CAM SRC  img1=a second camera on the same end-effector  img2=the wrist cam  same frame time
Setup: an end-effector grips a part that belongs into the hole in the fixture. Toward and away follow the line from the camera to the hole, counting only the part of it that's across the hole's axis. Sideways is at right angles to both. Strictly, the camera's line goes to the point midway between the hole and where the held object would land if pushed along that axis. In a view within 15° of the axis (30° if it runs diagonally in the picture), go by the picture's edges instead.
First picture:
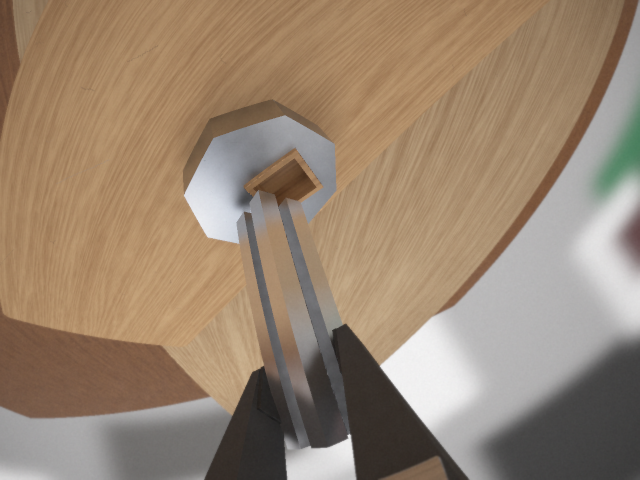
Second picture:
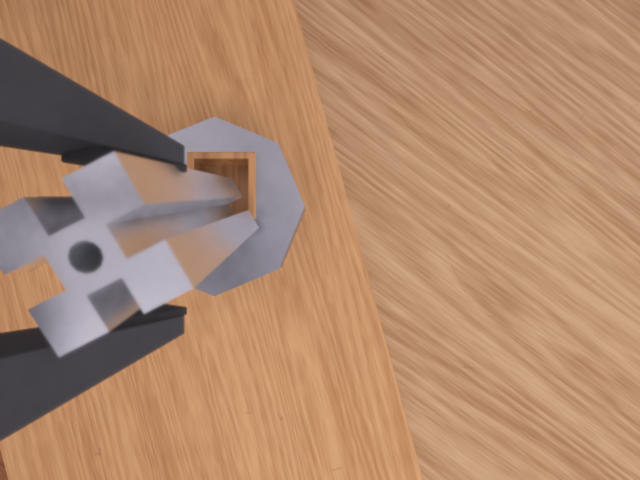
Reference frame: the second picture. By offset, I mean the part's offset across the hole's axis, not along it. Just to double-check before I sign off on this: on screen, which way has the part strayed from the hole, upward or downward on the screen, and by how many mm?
Downward, 15.1 mm
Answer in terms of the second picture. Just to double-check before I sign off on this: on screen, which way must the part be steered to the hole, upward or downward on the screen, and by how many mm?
Upward, 15.1 mm
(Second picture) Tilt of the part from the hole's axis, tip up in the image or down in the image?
Up
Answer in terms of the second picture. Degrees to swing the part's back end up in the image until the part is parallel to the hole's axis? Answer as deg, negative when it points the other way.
6
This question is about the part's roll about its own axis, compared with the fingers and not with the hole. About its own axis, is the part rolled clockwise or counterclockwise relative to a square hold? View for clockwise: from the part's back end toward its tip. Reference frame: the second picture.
Counterclockwise
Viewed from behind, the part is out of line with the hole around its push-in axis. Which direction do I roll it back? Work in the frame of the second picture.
Clockwise
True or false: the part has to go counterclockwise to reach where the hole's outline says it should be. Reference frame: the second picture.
False.
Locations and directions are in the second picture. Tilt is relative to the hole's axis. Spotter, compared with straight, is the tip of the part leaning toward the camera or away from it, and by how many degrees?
Away from the camera, 6°
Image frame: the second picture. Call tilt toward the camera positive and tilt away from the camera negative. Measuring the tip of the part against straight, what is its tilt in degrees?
-6°
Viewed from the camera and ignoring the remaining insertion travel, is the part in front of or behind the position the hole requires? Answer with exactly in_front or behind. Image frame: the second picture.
in_front
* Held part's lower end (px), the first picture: (267, 212)
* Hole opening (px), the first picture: (286, 187)
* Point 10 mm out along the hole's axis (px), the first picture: (291, 197)
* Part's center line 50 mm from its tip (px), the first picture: (286, 283)
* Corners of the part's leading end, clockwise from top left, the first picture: (258, 189), (300, 201), (276, 230), (236, 222)
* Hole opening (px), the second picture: (221, 185)
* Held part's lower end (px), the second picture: (221, 216)
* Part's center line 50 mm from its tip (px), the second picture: (196, 223)
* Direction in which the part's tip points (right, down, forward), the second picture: [-0.08, -0.12, 0.99]
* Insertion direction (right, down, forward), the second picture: [-0.04, 0.02, 1.00]
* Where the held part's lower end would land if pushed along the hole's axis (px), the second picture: (223, 216)
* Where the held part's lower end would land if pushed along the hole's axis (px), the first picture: (265, 205)
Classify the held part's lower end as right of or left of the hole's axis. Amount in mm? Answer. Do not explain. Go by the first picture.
Left, 16.7 mm
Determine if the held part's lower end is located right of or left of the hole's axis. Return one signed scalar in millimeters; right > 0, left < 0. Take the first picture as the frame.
-16.7
